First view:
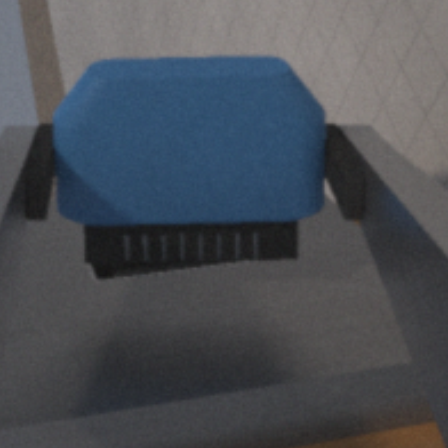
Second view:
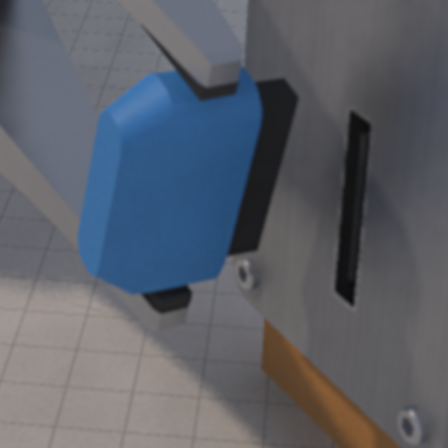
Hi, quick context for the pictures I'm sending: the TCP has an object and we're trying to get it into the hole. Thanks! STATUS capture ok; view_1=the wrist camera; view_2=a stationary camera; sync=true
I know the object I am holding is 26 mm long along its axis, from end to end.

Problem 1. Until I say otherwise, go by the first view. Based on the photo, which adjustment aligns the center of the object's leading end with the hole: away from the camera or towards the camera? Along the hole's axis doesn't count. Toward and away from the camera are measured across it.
away
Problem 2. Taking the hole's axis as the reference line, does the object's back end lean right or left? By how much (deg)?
left, 1.1°
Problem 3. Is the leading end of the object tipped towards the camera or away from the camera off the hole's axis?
away
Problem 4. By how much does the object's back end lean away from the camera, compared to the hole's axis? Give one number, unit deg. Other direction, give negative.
-2.7
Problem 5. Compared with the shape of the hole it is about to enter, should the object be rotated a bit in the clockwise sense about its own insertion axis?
No
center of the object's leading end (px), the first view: (190, 253)
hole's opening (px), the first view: (189, 259)
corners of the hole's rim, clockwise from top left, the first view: (89, 262), (274, 239), (287, 255), (97, 280)
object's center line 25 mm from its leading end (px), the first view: (188, 71)
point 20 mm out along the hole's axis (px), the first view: (190, 124)
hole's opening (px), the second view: (352, 210)
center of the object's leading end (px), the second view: (271, 166)
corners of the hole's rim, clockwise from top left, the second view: (349, 108), (372, 123), (354, 309), (334, 291)
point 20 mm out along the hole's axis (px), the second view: (221, 241)
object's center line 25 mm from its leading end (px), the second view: (102, 194)
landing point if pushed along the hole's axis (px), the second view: (312, 157)
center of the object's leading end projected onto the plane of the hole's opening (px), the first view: (190, 300)
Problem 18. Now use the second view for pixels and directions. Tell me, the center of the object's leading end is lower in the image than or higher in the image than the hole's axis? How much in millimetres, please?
higher, 8.1 mm
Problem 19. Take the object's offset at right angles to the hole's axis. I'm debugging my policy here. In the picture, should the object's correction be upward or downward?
Downward
